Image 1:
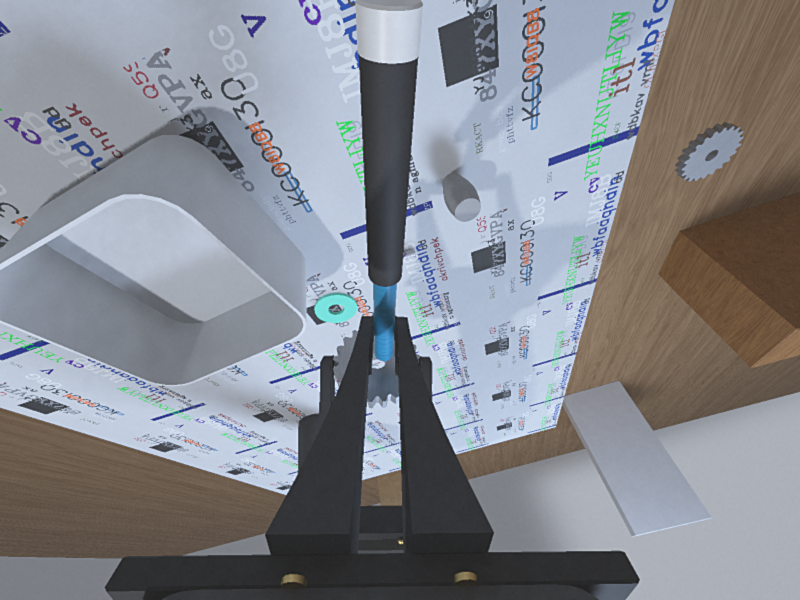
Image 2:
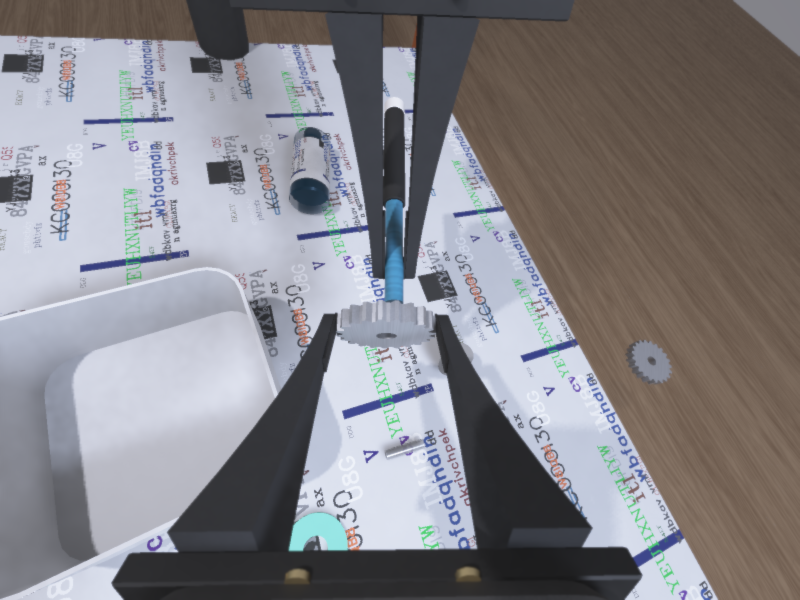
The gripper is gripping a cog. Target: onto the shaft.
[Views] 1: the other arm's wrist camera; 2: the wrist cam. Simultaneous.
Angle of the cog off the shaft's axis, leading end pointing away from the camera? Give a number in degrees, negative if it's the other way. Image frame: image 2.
0

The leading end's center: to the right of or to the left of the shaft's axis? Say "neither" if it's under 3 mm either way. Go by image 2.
left

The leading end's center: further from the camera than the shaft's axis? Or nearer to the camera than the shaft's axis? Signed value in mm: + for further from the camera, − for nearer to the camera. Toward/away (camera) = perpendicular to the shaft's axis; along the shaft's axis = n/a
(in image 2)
0.2
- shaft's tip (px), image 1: [383, 353]
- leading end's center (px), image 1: [376, 360]
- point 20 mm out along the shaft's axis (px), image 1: [383, 369]
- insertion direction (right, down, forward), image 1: [0.04, -0.61, -0.80]
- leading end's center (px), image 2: [386, 318]
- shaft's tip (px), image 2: [394, 303]
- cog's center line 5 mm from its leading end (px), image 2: [386, 328]
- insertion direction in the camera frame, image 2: [0.00, -0.93, 0.37]
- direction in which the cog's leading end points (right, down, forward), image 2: [0.00, -0.93, 0.37]
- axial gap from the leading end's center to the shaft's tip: 8.8 mm
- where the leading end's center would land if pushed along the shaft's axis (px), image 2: [386, 303]
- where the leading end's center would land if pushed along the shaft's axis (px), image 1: [376, 352]
